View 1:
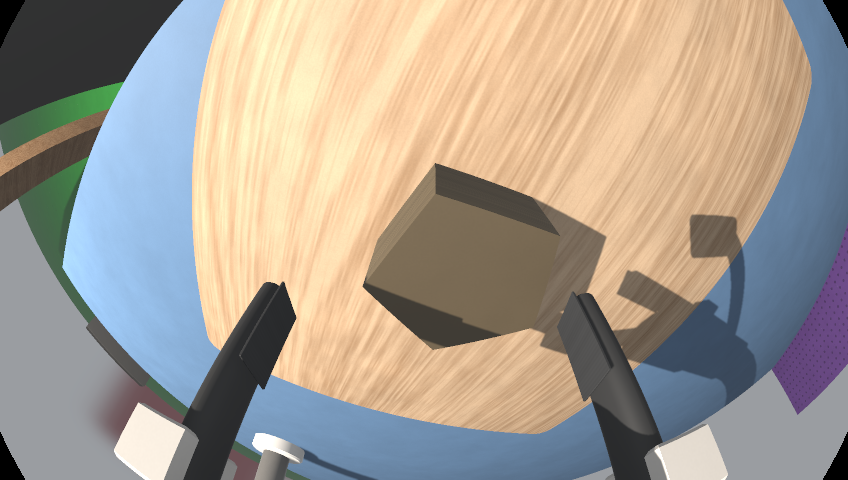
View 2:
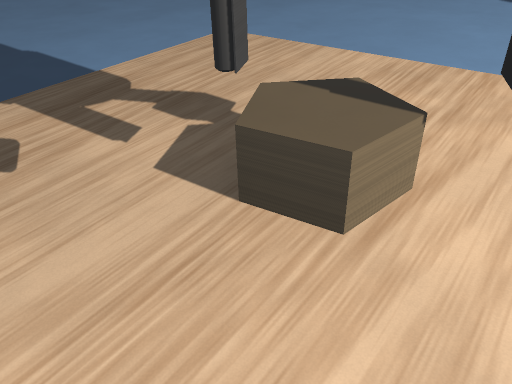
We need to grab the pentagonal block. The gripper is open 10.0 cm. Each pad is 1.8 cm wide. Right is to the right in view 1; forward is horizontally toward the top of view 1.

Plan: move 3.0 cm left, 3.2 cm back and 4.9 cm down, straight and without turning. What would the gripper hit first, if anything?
The pentagonal block
